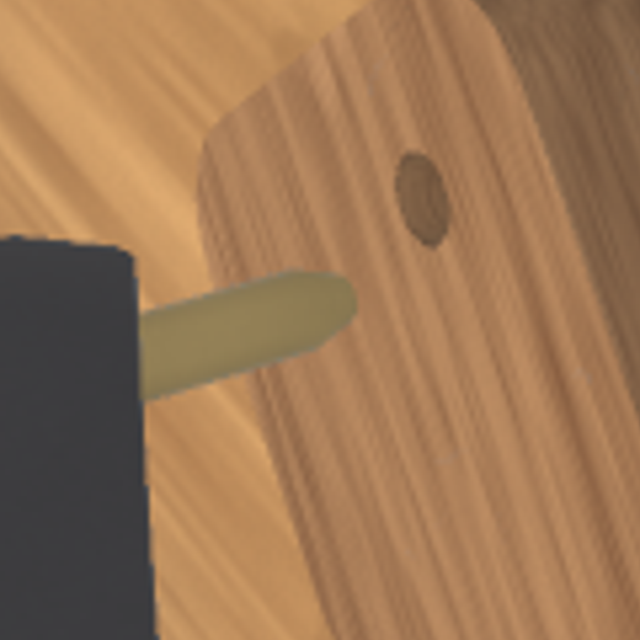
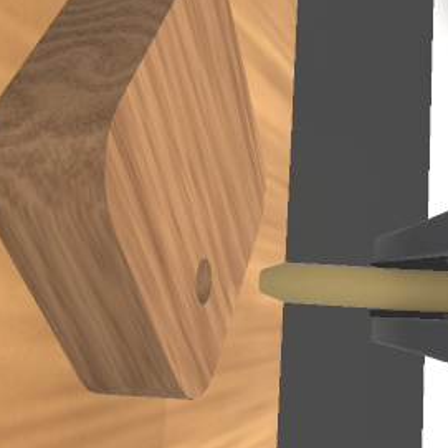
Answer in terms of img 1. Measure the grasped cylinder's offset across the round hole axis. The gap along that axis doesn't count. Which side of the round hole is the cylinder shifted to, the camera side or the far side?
The camera side, 4.7 mm.

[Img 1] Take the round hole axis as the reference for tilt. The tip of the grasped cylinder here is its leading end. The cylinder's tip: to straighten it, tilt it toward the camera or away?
Toward, by 3°.

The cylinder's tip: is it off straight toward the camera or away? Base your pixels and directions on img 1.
Away, by 3°.

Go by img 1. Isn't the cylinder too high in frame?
No

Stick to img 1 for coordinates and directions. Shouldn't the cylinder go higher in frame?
Yes
